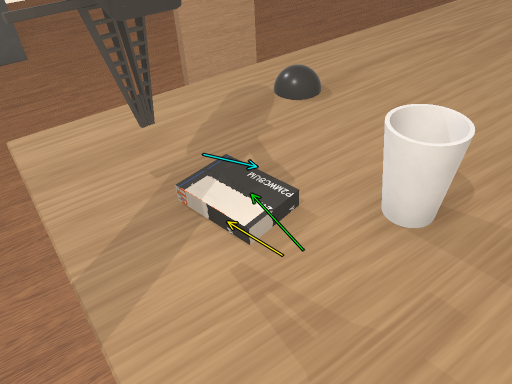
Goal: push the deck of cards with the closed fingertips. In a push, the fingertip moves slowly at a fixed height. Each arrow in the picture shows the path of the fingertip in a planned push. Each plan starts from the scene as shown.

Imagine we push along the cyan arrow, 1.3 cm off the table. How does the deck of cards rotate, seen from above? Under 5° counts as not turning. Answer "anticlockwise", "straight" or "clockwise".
clockwise

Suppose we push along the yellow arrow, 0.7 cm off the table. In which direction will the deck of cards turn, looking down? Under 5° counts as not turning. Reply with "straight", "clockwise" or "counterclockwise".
clockwise
